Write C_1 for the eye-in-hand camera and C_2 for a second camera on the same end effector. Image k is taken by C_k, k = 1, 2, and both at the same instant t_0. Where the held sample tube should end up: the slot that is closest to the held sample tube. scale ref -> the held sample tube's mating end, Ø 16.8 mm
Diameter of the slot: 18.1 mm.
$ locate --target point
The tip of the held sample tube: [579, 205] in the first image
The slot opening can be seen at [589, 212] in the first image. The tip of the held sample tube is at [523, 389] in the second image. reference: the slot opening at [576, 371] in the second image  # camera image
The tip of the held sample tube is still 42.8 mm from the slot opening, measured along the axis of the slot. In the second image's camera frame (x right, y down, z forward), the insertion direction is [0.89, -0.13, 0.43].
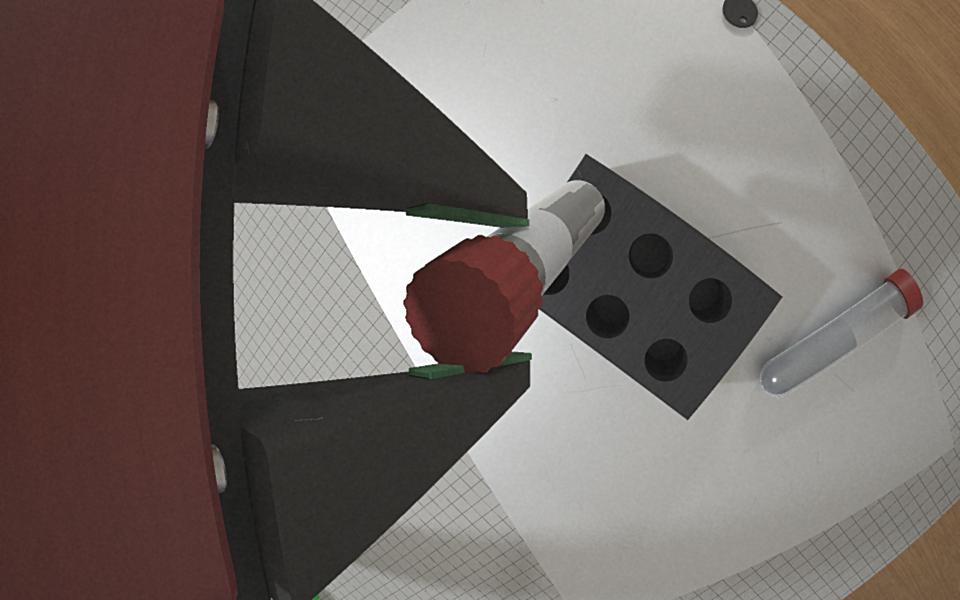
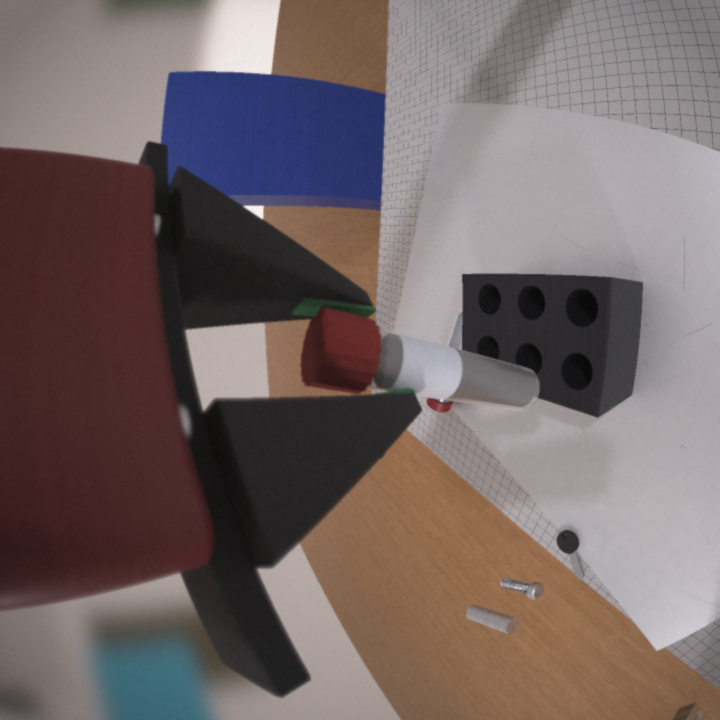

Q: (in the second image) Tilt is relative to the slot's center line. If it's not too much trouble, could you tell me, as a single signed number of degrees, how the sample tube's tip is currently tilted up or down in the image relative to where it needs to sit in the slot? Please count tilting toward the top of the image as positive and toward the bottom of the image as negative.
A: -16.9°

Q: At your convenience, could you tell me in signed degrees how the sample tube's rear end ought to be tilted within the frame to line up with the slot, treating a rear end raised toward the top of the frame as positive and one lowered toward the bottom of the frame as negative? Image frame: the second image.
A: -16.9°

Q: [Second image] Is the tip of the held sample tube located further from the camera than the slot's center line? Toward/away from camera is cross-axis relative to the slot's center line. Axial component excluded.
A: Yes
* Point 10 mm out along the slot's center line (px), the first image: [586, 211]
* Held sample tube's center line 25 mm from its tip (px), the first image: [558, 225]
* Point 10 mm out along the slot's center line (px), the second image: [567, 374]
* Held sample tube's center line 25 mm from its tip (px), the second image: [481, 380]
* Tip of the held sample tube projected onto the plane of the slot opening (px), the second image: [574, 372]
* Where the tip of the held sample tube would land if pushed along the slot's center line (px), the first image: [593, 213]
